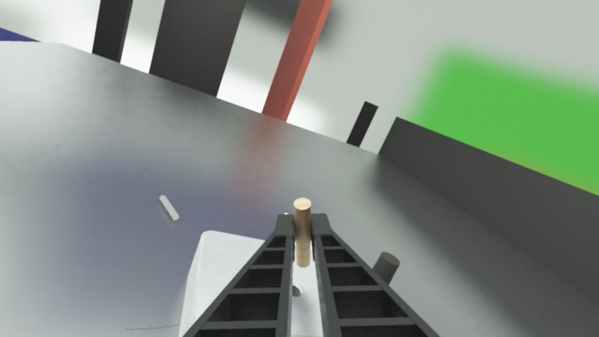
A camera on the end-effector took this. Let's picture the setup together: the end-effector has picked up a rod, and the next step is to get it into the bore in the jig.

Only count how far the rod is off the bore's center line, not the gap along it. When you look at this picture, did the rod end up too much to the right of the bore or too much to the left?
left

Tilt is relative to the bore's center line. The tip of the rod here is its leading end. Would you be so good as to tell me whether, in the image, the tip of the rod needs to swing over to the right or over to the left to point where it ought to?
It needs to swing 16° over to the left.

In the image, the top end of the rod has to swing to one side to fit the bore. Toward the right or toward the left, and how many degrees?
Toward the right, 16°

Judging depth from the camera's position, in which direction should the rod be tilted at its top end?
Away from the camera's position
